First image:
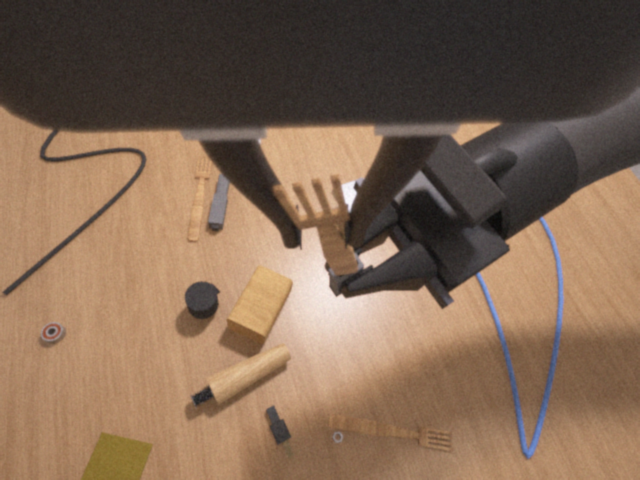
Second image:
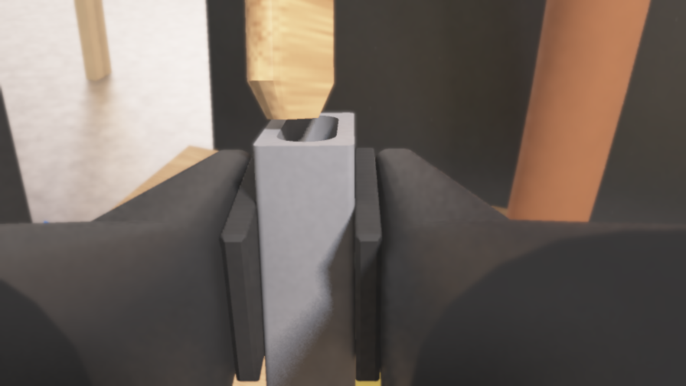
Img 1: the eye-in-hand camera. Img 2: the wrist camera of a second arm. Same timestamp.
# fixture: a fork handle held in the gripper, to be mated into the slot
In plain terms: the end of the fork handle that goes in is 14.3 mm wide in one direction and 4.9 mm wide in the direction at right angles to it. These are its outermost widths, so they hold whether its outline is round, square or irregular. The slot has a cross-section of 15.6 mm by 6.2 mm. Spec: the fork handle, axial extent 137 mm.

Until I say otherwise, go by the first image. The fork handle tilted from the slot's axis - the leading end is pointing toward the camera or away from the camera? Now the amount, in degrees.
away, 6°
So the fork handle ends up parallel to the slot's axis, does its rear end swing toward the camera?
no
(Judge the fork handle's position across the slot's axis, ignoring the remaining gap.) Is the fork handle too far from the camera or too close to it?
Too close to the camera, by 2.4 mm.
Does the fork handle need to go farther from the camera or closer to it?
Farther from the camera, by 2.4 mm.
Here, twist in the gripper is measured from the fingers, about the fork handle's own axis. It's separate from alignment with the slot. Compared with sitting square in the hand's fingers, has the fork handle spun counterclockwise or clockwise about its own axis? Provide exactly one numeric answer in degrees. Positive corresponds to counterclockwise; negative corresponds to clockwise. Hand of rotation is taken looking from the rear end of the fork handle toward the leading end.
+7
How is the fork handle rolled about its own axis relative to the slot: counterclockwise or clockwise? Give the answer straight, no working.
clockwise
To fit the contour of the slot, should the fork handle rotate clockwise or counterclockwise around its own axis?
counterclockwise
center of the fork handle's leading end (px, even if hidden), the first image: (346, 271)
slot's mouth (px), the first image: (346, 267)
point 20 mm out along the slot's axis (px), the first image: (348, 258)
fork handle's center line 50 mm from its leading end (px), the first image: (338, 252)
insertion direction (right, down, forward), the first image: [0.00, 0.32, 0.95]
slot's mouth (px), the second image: (309, 127)
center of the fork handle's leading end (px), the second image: (293, 118)
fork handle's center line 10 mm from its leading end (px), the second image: (292, 27)
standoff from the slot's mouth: 0.08 cm
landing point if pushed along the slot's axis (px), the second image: (294, 124)
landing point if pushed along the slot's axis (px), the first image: (346, 271)
